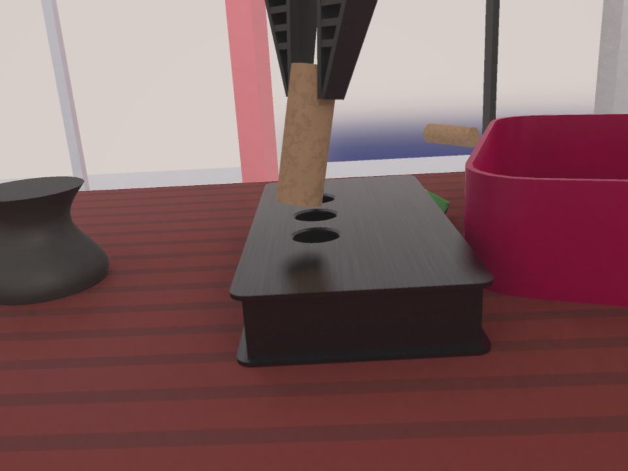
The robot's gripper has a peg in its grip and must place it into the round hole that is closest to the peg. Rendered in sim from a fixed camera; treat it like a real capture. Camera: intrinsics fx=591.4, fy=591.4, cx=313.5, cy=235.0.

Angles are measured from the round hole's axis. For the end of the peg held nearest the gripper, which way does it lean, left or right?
right
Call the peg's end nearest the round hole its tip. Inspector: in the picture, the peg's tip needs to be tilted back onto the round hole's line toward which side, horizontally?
Right
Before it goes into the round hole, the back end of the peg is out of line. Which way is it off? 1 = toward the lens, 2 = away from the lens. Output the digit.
2
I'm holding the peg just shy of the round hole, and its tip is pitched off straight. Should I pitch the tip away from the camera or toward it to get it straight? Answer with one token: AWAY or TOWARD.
AWAY
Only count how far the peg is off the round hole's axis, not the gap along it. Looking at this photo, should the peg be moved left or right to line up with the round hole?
It should be moved right.
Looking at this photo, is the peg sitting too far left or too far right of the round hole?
It's sitting too far left.
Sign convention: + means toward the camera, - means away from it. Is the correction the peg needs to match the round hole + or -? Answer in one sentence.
The correction is +.
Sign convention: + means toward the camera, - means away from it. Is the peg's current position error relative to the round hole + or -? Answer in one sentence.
The error is -.
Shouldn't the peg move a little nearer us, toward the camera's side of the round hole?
Yes
